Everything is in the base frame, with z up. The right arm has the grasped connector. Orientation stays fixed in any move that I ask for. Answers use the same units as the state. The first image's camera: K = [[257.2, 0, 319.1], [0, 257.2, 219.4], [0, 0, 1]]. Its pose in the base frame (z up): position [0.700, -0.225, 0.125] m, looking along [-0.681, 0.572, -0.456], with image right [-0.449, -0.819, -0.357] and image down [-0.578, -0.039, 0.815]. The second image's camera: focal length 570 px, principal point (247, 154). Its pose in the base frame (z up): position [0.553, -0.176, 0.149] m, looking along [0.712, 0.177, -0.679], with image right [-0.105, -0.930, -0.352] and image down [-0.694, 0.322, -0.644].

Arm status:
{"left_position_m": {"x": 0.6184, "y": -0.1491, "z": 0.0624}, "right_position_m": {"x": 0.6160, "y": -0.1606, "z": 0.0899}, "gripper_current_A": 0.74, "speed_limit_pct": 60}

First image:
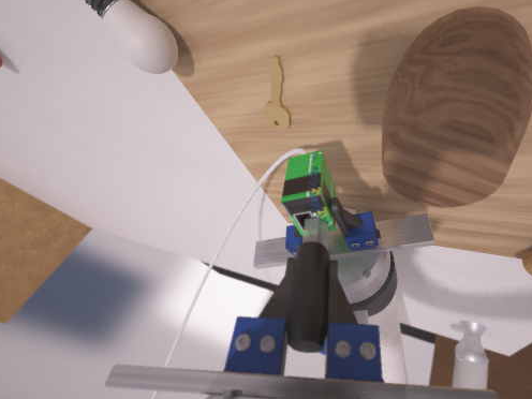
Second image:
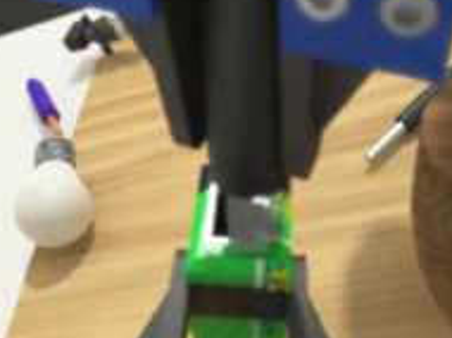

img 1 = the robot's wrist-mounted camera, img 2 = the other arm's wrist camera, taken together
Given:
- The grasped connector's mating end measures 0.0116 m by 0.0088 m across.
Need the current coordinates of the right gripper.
{"x": 0.6160, "y": -0.1606, "z": 0.0899}
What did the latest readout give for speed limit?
60%
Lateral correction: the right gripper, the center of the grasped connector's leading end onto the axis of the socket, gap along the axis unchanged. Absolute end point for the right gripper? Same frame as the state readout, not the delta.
{"x": 0.6199, "y": -0.1580, "z": 0.0909}
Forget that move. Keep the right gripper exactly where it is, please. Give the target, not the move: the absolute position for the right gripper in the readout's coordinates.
{"x": 0.6160, "y": -0.1606, "z": 0.0899}
